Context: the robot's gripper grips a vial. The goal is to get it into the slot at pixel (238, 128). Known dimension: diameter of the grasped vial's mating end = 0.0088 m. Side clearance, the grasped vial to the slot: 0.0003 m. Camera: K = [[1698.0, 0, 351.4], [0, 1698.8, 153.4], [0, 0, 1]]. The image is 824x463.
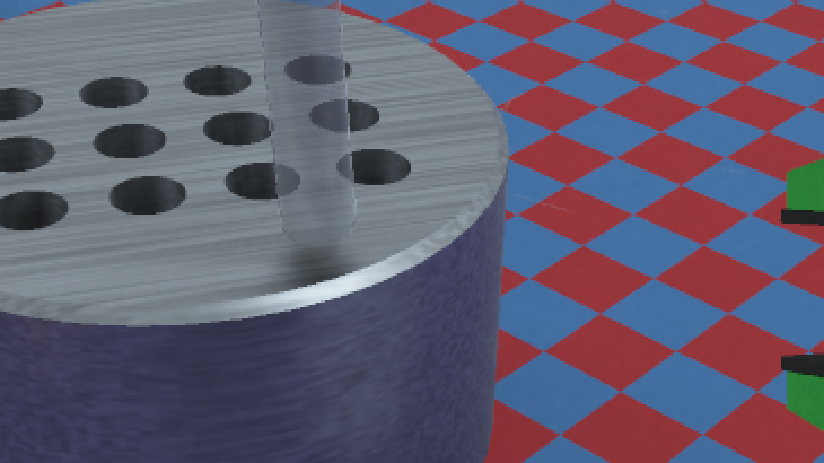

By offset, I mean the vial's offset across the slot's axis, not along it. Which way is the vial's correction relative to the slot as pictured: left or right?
Left
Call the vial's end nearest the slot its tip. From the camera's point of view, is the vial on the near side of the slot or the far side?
The near side.
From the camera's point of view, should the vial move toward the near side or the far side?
Toward the far side.
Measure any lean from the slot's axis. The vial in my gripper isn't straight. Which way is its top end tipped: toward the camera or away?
Toward the camera.
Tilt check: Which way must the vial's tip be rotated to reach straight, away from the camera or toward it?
The tip must be rotated 3.2° toward the camera.
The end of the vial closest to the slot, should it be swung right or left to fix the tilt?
It should be swung left.
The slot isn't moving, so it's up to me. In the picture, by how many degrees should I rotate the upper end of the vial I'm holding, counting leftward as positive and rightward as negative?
-4.4°
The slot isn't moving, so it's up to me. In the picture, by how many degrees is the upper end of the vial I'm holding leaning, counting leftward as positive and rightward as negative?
4.4°
